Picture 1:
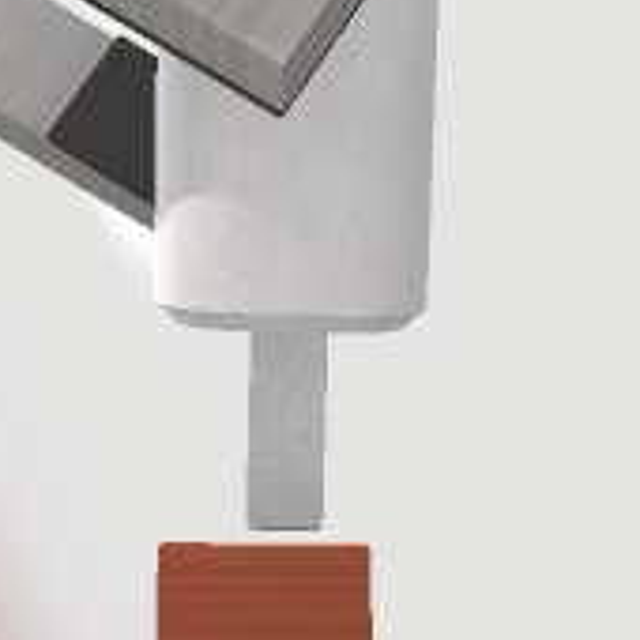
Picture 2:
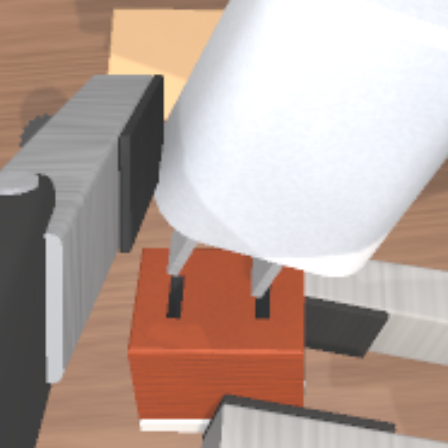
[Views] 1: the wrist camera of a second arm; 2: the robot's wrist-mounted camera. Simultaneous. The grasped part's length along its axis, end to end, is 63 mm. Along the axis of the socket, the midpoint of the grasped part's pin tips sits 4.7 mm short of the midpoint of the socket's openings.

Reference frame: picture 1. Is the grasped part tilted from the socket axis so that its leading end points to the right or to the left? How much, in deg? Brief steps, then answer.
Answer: Leading end at (283, 510)
30 mm back along its center line: (292, 162)
If it were straight, that would be at (283, 184)
The difference has a component of 8.4 px to the right
At about 11.44 px/mm, that's 8.4 / 11.44 = 0.7 mm
Its rear end leans asin(0.7 / 30) = 1° that way, so its leading end points to the left
So: 1° left
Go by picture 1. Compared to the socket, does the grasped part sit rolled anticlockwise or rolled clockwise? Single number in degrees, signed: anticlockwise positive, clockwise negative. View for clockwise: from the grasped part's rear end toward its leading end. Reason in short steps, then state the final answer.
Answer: Across its leading end, its midline runs from (247, 509) to (320, 511)
Matched to the socket, that would run from (247, 509) to (320, 511)
So it's rolled about 0°
So: 0
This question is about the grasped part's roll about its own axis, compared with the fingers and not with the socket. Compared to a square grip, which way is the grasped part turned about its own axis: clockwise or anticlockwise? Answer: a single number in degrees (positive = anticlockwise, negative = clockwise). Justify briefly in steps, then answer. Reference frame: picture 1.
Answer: Across its leading end, its midline runs from (247, 509) to (320, 511)
Square in the fingers, that would run from (247, 509) to (320, 511)
So it's rolled about 0°
So: 0
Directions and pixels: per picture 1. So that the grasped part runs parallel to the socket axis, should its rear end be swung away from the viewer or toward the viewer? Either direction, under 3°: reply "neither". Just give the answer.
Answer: Away
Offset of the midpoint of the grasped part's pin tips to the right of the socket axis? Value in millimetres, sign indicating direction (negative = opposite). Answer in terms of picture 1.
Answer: 1.7
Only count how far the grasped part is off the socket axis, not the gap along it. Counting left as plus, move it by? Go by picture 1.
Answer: 1.7 mm
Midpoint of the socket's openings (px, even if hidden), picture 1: (264, 563)
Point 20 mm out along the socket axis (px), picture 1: (264, 337)
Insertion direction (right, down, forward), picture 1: [-0.01, 0.97, -0.26]
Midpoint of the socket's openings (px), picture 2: (219, 297)
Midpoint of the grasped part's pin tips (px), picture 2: (214, 267)
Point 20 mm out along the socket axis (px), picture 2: (212, 212)
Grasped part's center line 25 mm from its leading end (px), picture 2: (282, 163)
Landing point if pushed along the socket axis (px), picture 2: (216, 286)
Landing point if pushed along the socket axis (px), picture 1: (283, 564)
